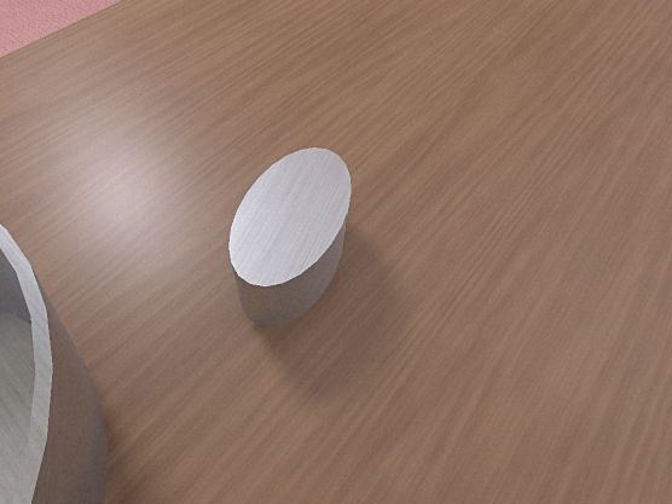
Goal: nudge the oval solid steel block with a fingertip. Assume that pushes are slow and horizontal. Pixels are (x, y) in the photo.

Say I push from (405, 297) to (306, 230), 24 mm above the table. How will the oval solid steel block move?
It slides along with almost no turn.
